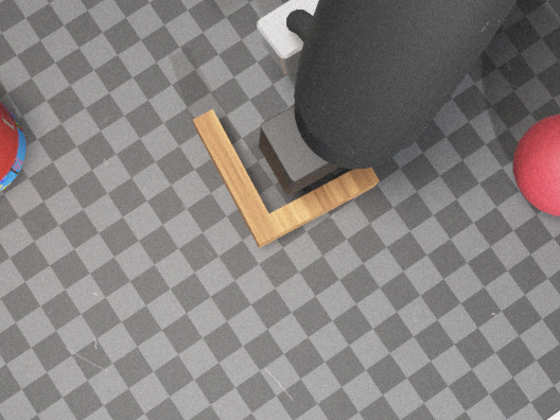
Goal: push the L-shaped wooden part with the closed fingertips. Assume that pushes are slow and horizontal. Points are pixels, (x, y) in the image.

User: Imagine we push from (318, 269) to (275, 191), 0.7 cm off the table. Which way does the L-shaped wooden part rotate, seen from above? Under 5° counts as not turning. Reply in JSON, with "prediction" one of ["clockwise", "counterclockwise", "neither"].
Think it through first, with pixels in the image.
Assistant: In the image, it goes mostly up.
The center of mass is at (274, 188).
The push's line passes through the center of mass.
Pushing up, through the center of mass, slides it with almost no turn.
Answer: {"prediction": "neither"}
